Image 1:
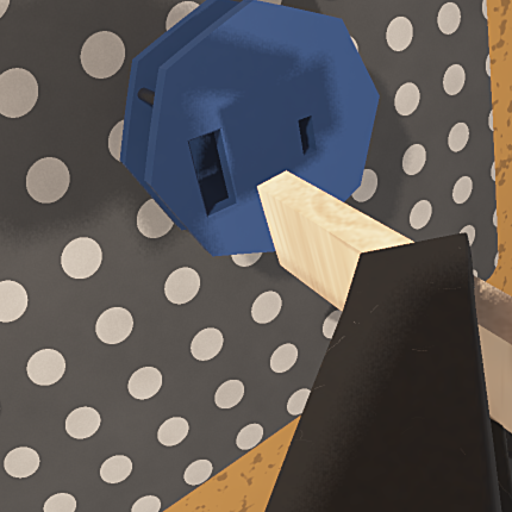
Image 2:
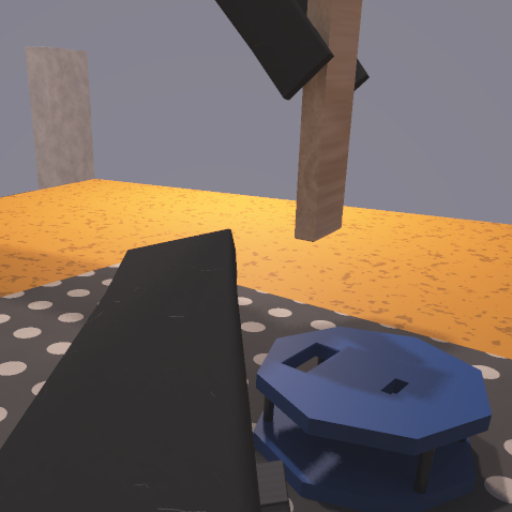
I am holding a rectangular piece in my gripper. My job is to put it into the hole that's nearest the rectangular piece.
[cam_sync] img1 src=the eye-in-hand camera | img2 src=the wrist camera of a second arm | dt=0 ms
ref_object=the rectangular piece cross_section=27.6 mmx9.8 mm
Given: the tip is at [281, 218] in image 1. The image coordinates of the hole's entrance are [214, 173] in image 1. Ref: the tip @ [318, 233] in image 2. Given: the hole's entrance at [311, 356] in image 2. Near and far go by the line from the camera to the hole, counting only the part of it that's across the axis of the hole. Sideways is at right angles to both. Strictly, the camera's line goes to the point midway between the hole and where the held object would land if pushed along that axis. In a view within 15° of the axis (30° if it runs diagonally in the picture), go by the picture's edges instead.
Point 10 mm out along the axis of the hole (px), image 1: [226, 180]
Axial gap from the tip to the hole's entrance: 5.89 cm
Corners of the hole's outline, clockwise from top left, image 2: [282, 362], [316, 343], [339, 350], [305, 371]
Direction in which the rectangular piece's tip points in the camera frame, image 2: [0.00, 0.91, 0.42]
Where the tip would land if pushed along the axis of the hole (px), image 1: [198, 167]

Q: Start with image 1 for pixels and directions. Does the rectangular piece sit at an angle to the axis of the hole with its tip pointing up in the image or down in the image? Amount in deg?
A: Up, 1.6°

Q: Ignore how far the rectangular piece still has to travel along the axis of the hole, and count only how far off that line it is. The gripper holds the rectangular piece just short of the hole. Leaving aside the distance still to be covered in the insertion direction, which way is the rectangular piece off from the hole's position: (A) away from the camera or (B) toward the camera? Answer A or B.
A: B

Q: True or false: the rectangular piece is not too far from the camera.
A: True
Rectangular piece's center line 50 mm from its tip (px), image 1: [397, 294]
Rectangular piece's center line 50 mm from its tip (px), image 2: [327, 117]

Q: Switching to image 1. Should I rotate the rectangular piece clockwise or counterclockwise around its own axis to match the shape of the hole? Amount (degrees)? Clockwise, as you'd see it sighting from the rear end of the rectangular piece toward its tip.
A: Clockwise, 4.9°
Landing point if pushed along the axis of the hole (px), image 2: [306, 350]

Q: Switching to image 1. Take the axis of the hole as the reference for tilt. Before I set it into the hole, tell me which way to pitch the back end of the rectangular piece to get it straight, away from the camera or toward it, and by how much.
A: Toward the camera by 1.8°

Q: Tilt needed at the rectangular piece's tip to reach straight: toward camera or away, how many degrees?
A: Away, 1.8°

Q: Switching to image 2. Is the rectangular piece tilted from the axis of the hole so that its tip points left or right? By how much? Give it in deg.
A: Right, 1.3°
